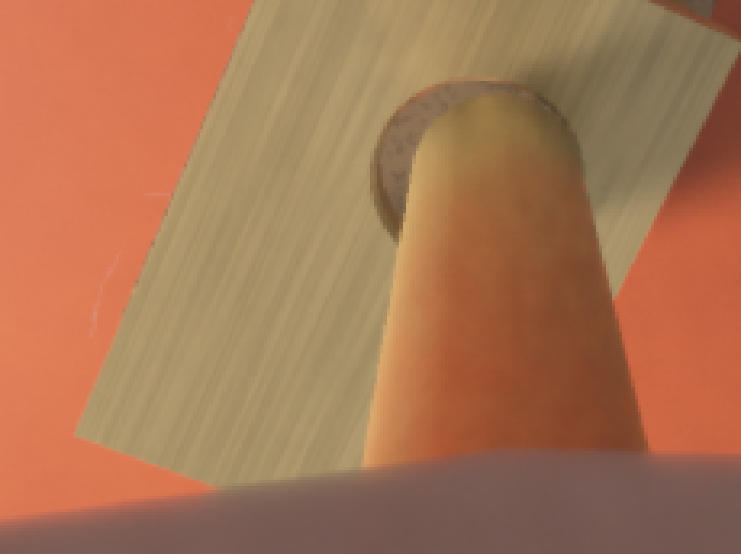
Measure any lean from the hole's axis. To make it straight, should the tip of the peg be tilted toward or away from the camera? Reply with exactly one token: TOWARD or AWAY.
TOWARD
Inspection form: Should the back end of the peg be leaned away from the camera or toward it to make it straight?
The back end should be leaned 3° away from the camera.
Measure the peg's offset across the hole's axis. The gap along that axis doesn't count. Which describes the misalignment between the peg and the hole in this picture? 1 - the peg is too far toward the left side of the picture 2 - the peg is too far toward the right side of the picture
2
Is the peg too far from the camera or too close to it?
Too close to the camera, by 1.4 mm.
